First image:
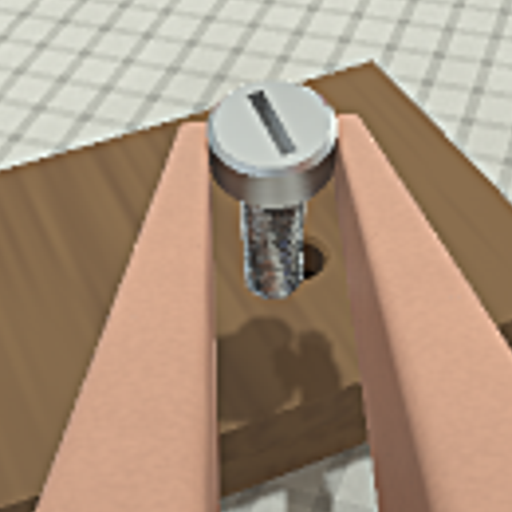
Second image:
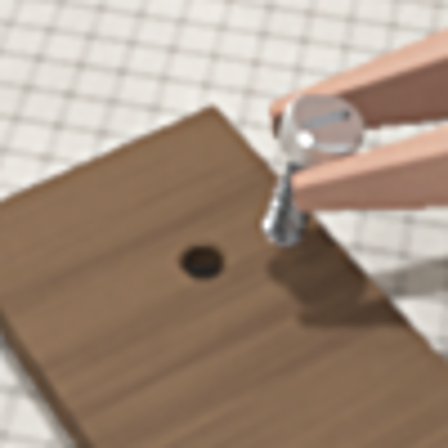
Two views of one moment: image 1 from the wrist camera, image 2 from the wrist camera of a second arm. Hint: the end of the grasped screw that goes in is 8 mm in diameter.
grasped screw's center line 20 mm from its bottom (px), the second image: (310, 162)
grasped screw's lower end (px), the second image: (282, 231)
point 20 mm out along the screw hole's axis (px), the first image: (292, 153)
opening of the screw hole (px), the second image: (203, 260)
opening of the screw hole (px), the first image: (295, 256)
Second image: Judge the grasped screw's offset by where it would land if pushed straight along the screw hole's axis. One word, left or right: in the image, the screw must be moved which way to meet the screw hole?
left
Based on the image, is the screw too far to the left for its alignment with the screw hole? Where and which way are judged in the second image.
No
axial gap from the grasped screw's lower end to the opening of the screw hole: 10.5 mm
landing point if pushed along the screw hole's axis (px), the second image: (278, 264)
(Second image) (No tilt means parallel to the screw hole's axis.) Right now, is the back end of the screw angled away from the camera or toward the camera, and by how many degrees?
Away from the camera, 4 degrees
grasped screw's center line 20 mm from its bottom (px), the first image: (272, 184)
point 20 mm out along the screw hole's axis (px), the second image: (206, 195)
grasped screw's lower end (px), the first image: (273, 276)
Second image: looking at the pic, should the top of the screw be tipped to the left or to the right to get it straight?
left
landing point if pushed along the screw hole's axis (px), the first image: (275, 329)
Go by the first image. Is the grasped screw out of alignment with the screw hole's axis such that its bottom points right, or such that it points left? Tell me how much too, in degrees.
1 degree left
